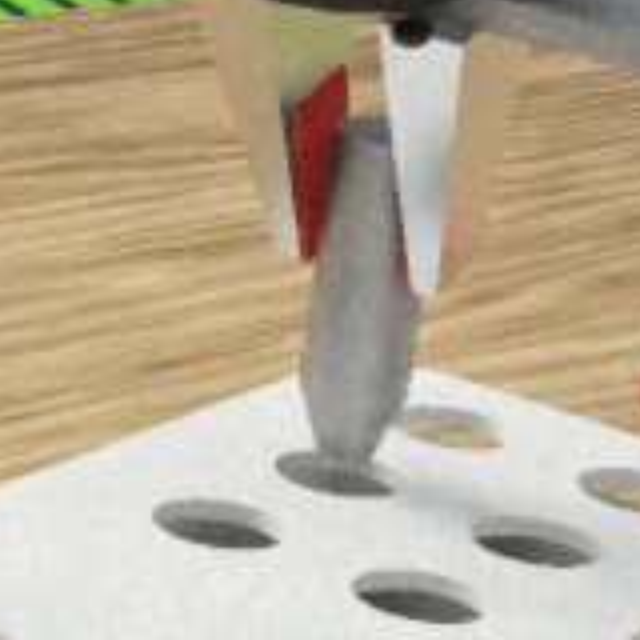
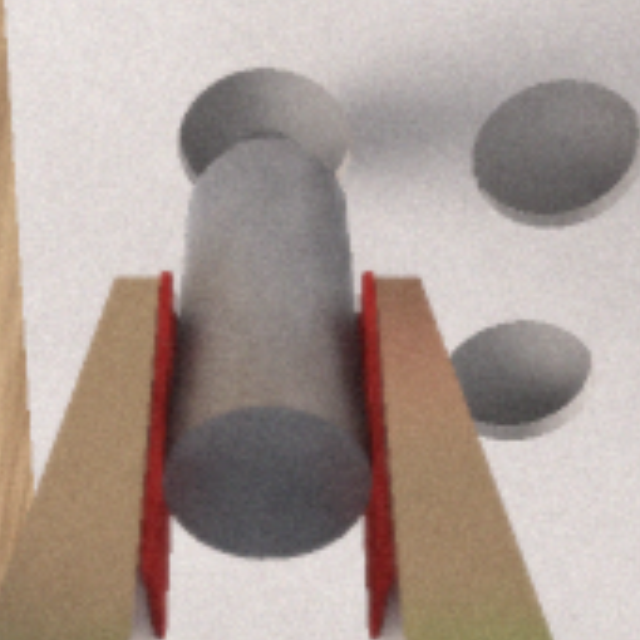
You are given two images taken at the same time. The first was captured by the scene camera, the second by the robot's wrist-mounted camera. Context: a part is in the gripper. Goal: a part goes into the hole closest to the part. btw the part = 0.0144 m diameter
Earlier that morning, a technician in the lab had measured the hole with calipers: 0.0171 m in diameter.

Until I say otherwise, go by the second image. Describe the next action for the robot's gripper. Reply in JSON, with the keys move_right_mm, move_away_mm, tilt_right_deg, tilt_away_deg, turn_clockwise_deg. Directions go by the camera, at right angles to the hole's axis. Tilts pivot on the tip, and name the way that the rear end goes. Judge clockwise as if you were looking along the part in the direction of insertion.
{"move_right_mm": -0.2, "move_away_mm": -0.1, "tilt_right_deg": 0, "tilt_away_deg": 0, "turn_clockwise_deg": 0}
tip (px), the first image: [344, 450]
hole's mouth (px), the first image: [339, 473]
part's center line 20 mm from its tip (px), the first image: [366, 300]
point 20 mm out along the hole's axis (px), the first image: [362, 324]
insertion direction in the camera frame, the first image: [-0.14, 0.98, 0.12]
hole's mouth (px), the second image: [265, 145]
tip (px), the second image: [267, 162]
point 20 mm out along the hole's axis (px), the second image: [265, 265]
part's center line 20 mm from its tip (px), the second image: [267, 288]
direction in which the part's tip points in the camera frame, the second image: [0.00, -0.50, 0.87]
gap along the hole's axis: 3.2 mm
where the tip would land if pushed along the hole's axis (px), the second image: [267, 146]
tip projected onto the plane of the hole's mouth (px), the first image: [340, 474]
